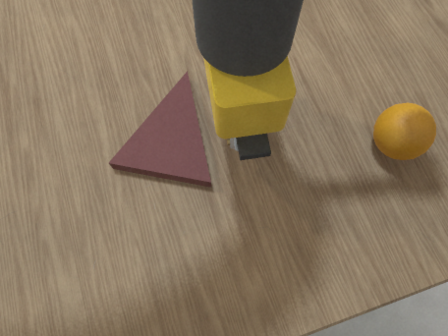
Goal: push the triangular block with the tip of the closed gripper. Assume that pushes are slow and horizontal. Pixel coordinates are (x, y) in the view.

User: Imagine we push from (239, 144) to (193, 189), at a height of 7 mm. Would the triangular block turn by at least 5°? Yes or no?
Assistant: Yes
